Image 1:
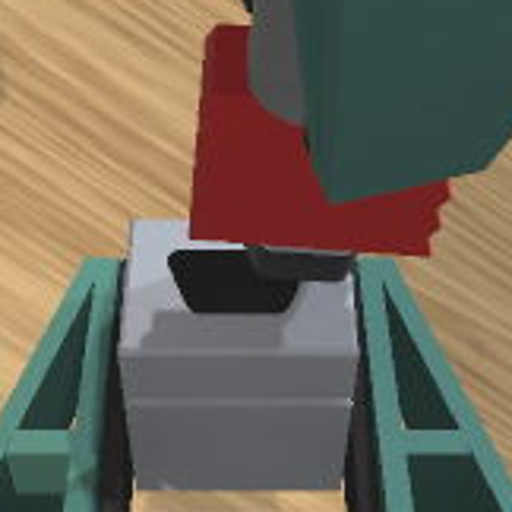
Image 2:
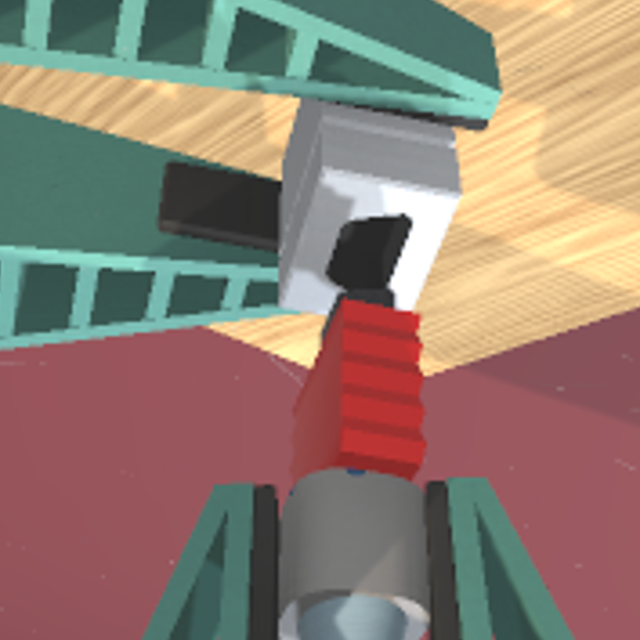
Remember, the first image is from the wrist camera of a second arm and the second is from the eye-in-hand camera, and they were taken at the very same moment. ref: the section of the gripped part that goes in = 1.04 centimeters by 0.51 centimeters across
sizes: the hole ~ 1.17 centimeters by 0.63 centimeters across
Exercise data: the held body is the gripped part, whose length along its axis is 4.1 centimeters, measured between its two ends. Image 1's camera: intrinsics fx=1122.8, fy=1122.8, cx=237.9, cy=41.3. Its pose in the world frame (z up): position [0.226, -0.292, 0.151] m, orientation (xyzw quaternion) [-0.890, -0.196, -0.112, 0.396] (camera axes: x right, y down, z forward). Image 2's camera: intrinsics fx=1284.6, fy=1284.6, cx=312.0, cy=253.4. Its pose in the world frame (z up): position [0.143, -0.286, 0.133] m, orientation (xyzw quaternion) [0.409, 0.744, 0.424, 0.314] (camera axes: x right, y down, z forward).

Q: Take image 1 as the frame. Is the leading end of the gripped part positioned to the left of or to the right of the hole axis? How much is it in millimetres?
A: 4.8 mm right

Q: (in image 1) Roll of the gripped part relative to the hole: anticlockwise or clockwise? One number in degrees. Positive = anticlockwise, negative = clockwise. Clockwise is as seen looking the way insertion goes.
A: -2

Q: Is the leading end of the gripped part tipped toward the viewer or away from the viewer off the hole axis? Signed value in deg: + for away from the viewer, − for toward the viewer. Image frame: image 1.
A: 0
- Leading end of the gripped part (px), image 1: (300, 254)
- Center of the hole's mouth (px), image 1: (238, 281)
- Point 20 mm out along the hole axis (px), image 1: (238, 108)
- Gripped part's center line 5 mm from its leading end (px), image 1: (308, 214)
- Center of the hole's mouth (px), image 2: (366, 255)
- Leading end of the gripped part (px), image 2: (354, 316)
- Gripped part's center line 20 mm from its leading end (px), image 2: (352, 502)
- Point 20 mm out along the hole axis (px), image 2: (372, 423)
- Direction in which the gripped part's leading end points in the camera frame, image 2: [0.03, -0.75, 0.67]
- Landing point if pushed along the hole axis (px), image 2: (353, 291)
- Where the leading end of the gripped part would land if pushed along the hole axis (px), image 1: (298, 280)
